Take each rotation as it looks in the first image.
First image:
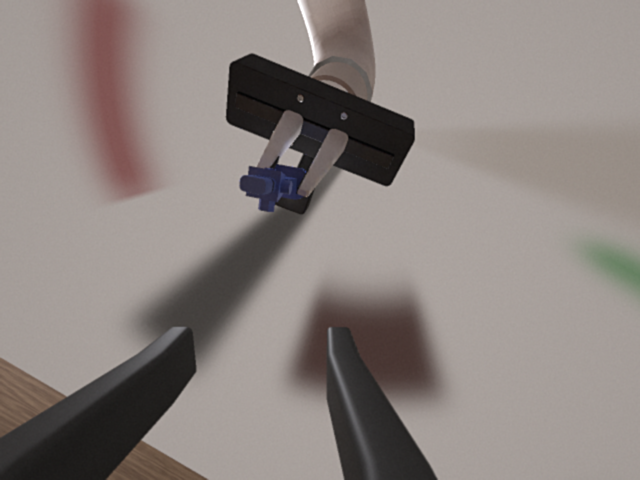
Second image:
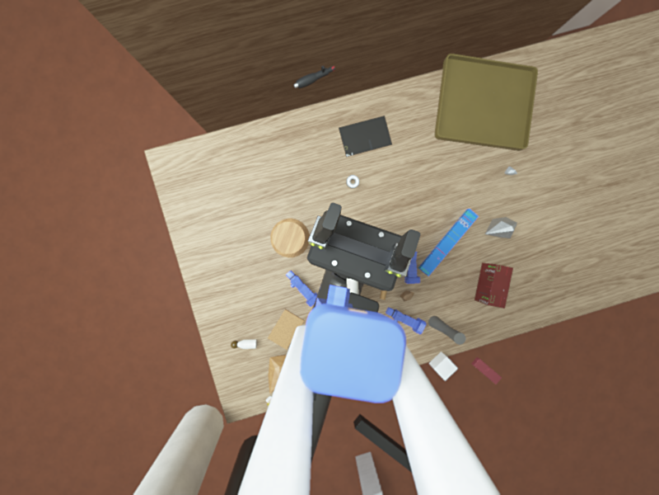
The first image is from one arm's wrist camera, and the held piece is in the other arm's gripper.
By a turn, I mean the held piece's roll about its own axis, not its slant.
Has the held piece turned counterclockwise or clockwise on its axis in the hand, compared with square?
counterclockwise

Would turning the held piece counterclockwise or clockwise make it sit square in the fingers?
clockwise

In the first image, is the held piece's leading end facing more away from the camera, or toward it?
toward
